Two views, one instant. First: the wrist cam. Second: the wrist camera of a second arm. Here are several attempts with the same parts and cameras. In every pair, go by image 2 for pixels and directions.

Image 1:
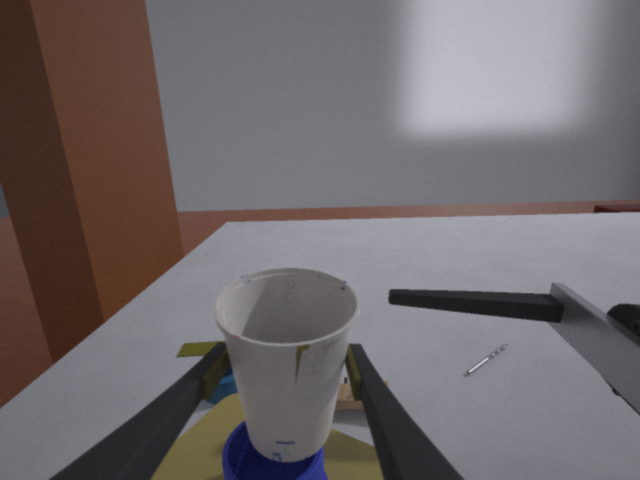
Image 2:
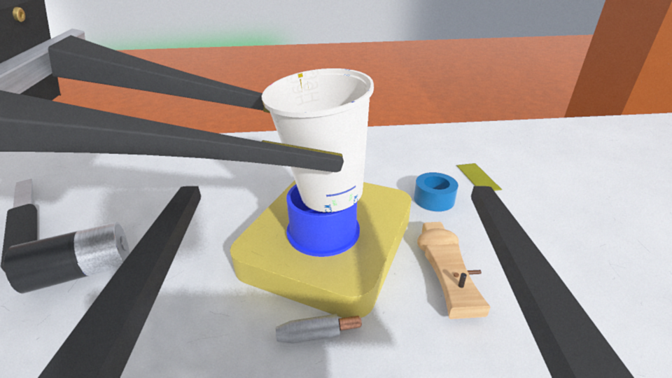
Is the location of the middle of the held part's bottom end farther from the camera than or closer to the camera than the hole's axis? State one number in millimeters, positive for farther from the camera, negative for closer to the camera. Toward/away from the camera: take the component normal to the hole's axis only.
-6

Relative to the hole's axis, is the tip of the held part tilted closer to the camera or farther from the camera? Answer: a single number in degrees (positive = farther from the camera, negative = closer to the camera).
3

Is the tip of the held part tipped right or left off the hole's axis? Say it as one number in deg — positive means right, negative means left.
5
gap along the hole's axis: 6 mm

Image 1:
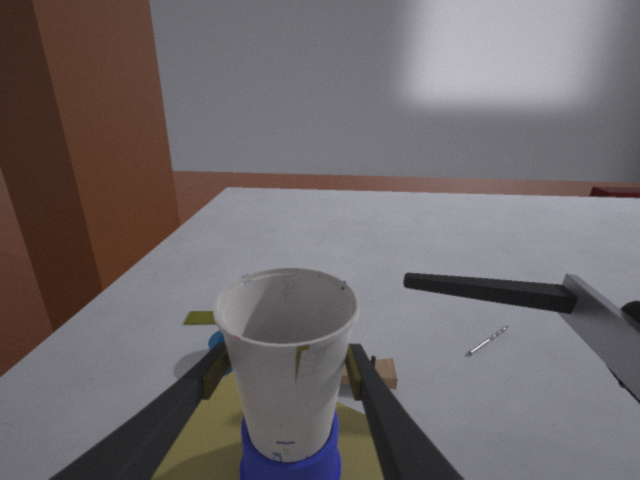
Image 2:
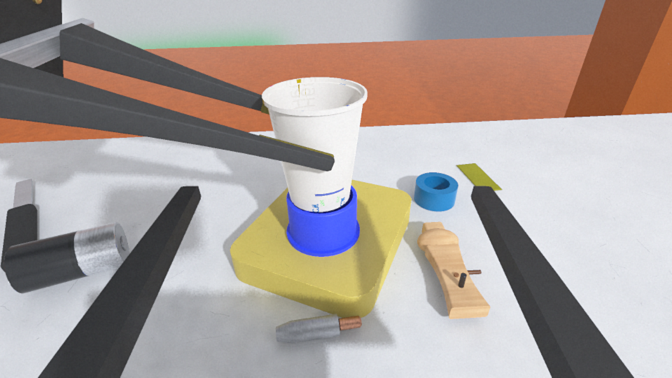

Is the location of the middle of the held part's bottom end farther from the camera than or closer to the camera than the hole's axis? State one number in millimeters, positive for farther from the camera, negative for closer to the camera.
0

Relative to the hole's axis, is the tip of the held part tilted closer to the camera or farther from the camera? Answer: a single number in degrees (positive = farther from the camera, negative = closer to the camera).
0

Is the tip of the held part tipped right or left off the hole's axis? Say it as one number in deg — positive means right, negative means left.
0
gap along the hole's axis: 1 mm

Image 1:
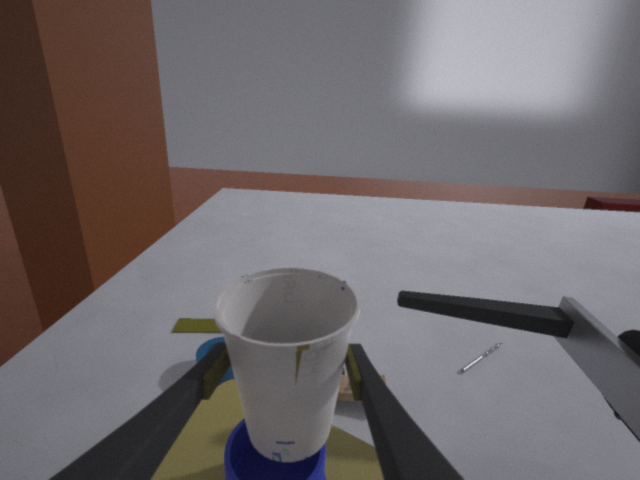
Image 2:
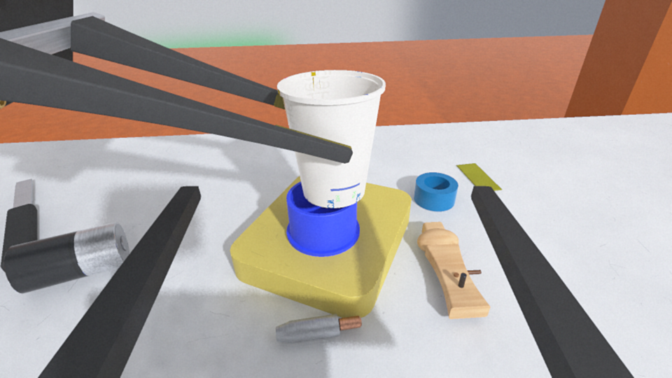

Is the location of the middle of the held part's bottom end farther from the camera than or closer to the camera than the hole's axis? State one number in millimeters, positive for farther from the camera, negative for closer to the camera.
-4

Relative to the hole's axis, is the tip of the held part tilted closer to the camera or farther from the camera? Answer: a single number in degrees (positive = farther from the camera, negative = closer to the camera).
-2

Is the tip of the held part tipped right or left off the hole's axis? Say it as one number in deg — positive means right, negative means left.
0
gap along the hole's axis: 5 mm

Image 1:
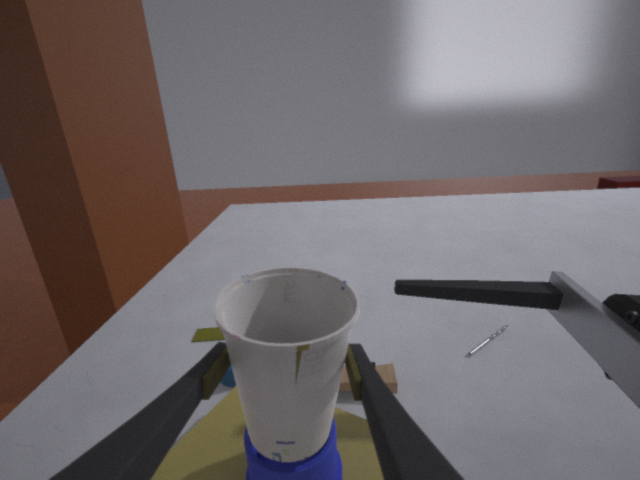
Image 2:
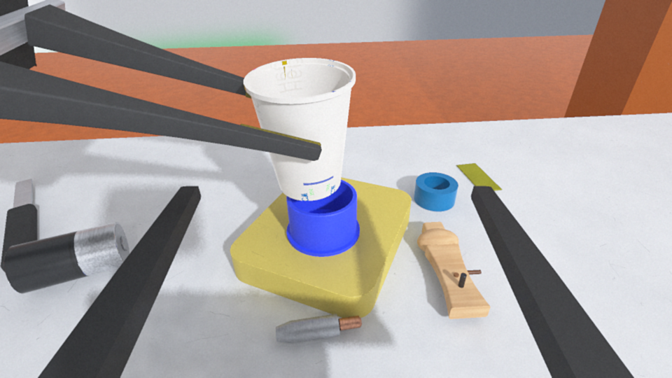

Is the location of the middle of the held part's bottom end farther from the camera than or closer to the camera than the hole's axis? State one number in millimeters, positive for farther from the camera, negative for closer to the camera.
-1

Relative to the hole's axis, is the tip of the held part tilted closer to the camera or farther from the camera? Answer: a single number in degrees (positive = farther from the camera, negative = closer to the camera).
4

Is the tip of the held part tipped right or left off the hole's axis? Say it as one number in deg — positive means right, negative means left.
1
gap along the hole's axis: 10 mm

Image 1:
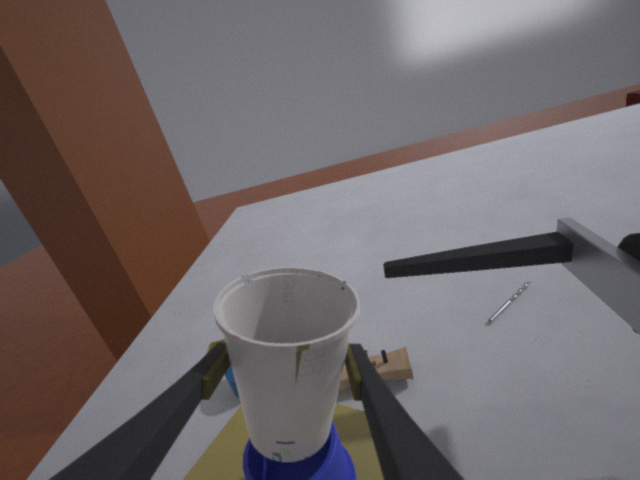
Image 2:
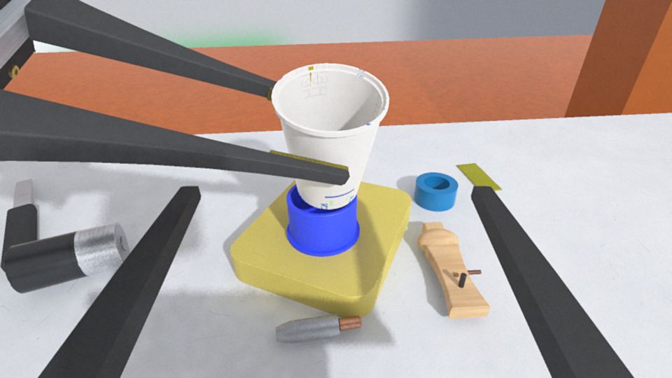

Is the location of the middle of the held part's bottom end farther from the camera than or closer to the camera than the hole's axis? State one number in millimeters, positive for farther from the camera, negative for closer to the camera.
-2

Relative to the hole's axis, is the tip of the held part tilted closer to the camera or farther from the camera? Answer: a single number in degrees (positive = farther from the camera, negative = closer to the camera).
16

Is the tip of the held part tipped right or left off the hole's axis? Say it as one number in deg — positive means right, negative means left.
-2
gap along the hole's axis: 7 mm
